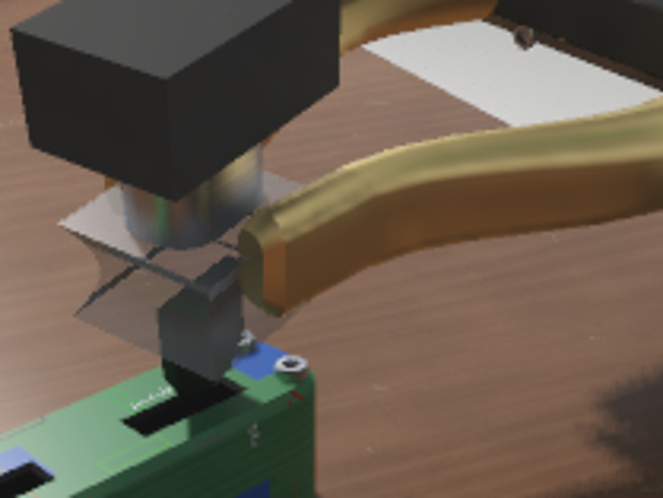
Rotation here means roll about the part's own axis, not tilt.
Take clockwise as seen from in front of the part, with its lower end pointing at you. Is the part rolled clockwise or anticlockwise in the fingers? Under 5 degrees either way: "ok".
clockwise
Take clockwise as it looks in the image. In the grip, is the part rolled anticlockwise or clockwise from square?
anticlockwise
